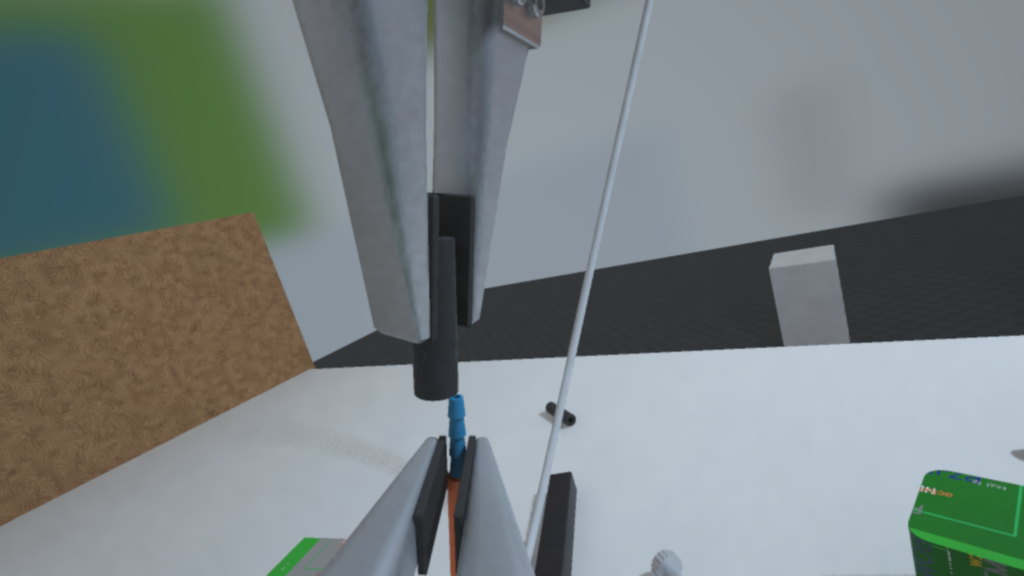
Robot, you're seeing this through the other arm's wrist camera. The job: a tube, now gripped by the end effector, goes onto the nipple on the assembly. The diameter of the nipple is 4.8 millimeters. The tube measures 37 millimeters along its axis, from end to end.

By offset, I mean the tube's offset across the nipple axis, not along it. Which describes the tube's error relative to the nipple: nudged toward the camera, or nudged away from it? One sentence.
It's nudged toward the camera.
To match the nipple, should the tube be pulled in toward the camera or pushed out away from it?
Pushed out
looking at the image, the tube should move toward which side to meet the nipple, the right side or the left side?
the right side
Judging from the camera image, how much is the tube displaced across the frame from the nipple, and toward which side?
4.8 mm toward the left
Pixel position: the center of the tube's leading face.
x=436, y=392
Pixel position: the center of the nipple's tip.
x=456, y=396
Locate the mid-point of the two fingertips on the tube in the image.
x=429, y=327
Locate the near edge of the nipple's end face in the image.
x=456, y=399
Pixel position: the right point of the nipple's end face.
x=463, y=396
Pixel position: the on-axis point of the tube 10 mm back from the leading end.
x=435, y=352
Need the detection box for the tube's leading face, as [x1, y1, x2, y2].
[414, 383, 458, 401]
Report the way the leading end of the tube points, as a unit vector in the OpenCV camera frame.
[0.00, 0.98, 0.19]
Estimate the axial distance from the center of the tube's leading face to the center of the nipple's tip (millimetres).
5.0
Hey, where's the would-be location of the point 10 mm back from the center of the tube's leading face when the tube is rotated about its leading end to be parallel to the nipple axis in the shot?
x=435, y=352
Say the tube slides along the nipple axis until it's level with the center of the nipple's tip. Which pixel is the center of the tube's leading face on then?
x=437, y=411
